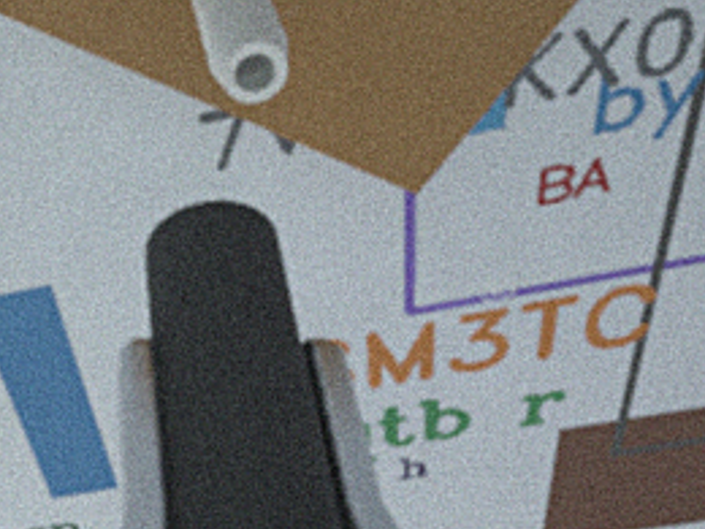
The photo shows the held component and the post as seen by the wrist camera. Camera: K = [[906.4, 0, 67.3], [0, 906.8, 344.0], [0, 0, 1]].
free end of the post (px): [255, 73]
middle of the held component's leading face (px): [210, 248]
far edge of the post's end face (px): [261, 101]
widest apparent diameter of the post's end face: 67 px
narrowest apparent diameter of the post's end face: 57 px
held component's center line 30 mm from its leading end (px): [247, 499]
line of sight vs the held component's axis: 45°
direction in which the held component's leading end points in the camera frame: [0.00, -0.77, 0.64]
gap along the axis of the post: 29.3 mm
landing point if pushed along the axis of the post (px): [183, 114]
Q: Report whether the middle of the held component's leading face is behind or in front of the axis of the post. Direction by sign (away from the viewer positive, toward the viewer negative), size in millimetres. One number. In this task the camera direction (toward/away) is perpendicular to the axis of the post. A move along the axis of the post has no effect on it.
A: 2.4
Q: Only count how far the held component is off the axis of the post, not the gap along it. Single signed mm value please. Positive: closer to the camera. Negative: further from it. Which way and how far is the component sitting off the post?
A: -2.4
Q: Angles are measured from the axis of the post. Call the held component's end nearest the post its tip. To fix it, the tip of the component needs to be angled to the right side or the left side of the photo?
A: It needs to be angled to the left side.
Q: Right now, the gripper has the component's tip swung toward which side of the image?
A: Right
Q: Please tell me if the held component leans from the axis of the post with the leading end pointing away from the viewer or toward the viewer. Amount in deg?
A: toward, 7°
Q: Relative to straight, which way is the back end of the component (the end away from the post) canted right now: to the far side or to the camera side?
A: Far side
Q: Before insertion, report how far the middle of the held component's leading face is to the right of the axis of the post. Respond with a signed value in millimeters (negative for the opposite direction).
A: -9.8
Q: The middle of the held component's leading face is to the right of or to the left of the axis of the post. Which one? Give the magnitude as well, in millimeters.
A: left, 9.8 mm
